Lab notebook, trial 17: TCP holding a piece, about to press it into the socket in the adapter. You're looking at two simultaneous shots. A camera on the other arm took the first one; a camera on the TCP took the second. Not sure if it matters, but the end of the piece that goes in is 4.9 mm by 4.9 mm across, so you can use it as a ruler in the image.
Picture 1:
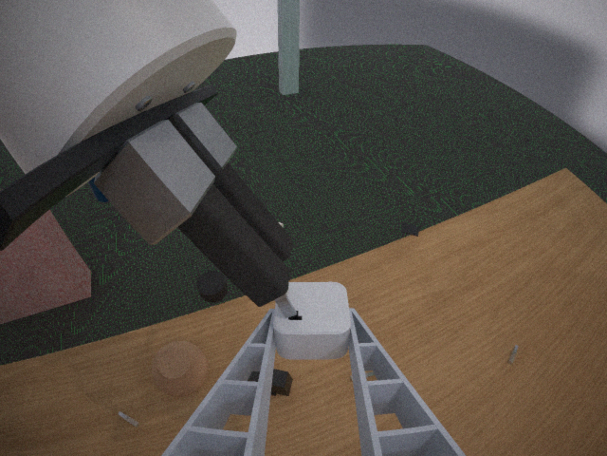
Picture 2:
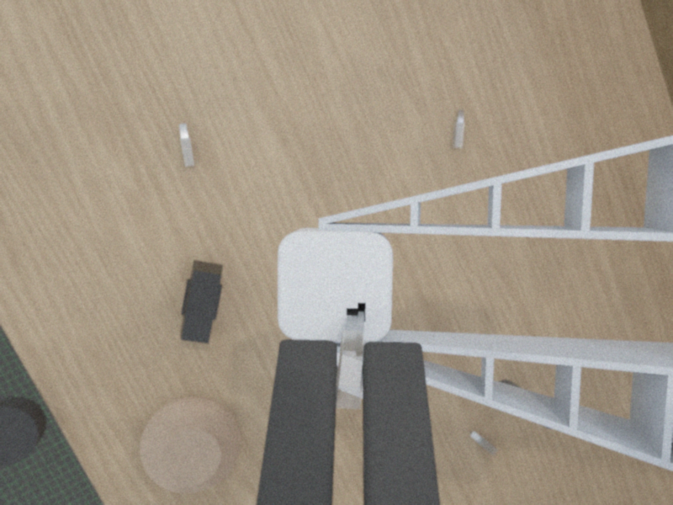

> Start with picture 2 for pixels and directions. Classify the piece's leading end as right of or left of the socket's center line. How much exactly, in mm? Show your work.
Leading end at x=355, y=318, socket at x=355, y=312
Gap along the axis ≈ 1.4 mm
Pushed straight in, it lands at x=355, y=317
Its miss has a component of 0.1 px left
Scale that way ≈ 3.53 px/mm
Offset = 0.1 / 3.53 = 0.0 mm
Answer: 0.0 mm

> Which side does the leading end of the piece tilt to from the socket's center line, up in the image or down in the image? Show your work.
Leading end at x=355, y=318
30 mm back along its center line: x=348, y=394
If it were straight, that would be at x=354, y=349
The difference has a component of 47.6 px down in the image
At about 4.27 px/mm, that's 47.6 / 4.27 = 11.1 mm
Its tail end leans asin(11.1 / 30) = 22° that way, so its leading end points up in the image
Answer: up

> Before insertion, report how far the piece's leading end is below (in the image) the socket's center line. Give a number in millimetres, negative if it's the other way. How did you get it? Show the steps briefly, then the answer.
Leading end at x=355, y=318, socket at x=355, y=312
Gap along the axis ≈ 1.4 mm
Pushed straight in, it lands at x=355, y=317
Its miss has a component of 5.4 px down in the image
Scale that way ≈ 3.46 px/mm
Offset = 5.4 / 3.46 = 1.6 mm
Answer: 1.6

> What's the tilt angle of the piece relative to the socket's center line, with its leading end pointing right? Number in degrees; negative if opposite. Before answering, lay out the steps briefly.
Leading end at x=355, y=318
30 mm back along its center line: x=348, y=394
If it were straight, that would be at x=354, y=349
The difference has a component of 5.9 px left
At about 4.4 px/mm, that's 5.9 / 4.4 = 1.3 mm
Its tail end leans asin(1.3 / 30) = 2° that way, so its leading end points right
Answer: 2

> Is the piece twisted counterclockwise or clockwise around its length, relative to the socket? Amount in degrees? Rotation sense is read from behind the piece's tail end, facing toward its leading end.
0°
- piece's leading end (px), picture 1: x=291, y=312
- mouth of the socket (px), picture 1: x=295, y=315
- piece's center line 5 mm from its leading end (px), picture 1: x=286, y=304
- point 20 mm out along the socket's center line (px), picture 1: x=293, y=277
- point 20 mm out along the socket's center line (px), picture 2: x=355, y=330
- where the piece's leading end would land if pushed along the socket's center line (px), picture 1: x=291, y=315

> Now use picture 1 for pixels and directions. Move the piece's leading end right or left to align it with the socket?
right

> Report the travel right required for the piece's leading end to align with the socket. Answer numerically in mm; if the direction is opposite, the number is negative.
1.5
